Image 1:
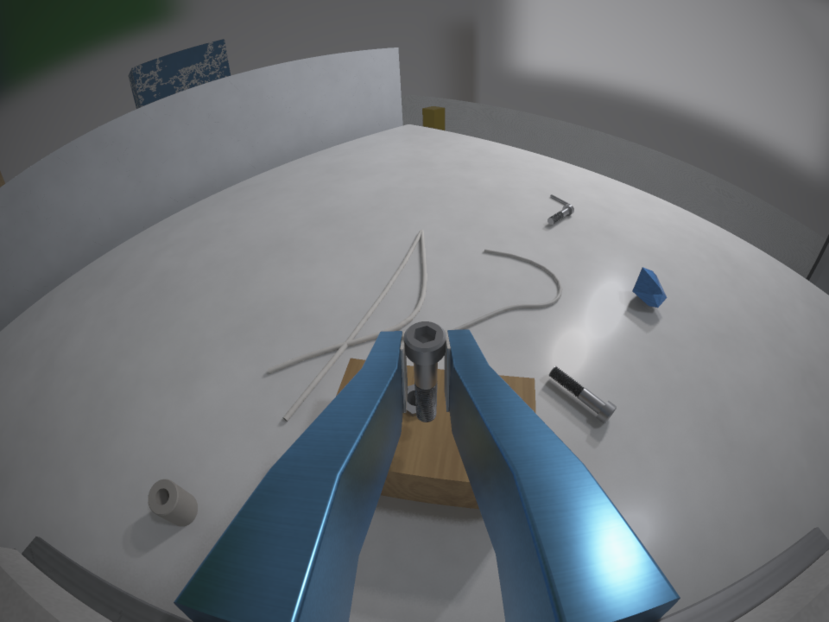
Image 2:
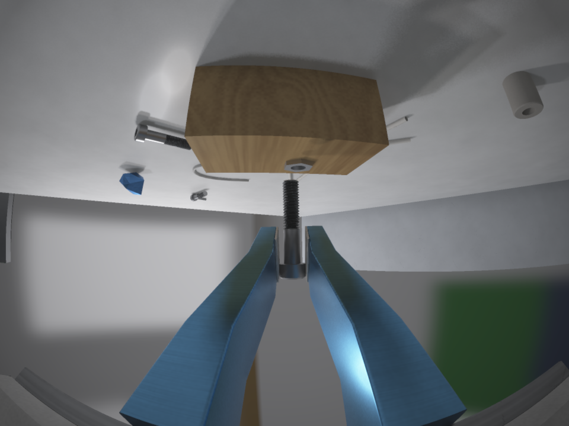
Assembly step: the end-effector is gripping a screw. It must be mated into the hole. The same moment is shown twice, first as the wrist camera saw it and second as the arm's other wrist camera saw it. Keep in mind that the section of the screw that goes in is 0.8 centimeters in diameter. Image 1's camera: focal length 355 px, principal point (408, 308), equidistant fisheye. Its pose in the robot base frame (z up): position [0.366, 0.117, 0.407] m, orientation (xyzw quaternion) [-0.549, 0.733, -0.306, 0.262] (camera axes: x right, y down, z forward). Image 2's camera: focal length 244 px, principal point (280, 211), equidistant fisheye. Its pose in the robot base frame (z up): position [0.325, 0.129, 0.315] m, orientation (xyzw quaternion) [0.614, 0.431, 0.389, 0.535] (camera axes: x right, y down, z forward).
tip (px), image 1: (426, 414)
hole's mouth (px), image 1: (416, 397)
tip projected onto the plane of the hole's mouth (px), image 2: (289, 158)

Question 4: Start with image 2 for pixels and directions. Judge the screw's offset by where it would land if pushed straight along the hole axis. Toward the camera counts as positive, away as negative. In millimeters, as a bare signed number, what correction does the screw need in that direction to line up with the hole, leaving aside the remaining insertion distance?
-15

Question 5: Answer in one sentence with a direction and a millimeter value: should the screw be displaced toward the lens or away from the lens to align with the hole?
It should be displaced 15 mm away from the lens.
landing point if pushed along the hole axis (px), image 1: (426, 428)
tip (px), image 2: (290, 181)
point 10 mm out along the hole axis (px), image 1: (415, 384)
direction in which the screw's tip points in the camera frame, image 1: [0.05, 0.74, 0.68]
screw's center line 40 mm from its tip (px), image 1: (425, 347)
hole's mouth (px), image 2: (298, 167)

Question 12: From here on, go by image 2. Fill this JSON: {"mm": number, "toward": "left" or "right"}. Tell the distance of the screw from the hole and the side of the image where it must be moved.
{"mm": 4, "toward": "right"}

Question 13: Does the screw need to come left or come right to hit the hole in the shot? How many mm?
Right, 4 mm
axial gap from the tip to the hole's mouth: 11 mm
